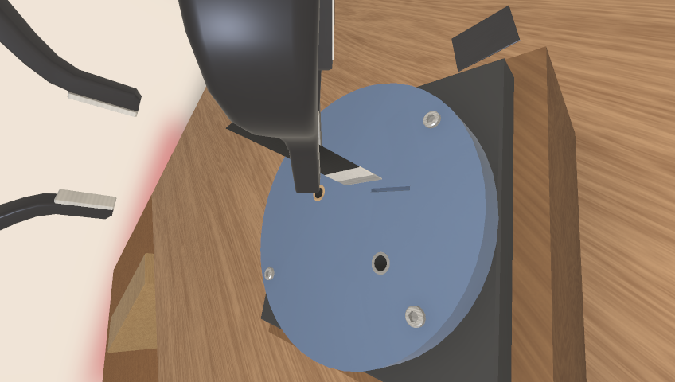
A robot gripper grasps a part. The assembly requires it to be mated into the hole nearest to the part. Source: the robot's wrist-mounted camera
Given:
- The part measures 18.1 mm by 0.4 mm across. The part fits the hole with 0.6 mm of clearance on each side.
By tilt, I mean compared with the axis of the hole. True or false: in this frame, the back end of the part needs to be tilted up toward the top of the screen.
False
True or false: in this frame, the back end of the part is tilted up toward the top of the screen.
True
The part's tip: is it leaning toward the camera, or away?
toward
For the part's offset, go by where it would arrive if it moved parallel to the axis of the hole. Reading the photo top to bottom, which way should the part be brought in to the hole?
Toward the top
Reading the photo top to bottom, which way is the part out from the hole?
Toward the bottom
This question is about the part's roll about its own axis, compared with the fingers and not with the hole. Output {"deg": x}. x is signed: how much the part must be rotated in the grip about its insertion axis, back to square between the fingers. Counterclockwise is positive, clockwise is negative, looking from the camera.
{"deg": 24.0}
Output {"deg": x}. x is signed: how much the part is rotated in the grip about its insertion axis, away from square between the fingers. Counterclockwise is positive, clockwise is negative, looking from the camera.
{"deg": -24.0}
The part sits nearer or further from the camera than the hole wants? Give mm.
Nearer, 8.4 mm.
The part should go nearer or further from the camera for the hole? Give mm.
Further, 8.4 mm.
